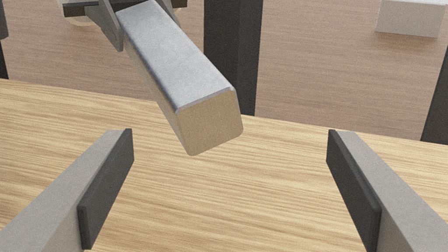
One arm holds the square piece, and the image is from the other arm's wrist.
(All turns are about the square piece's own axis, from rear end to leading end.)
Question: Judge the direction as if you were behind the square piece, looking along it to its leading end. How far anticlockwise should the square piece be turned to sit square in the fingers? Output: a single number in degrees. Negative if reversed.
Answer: 15

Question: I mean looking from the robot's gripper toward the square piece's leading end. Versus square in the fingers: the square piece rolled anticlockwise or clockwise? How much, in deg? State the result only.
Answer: 15° clockwise
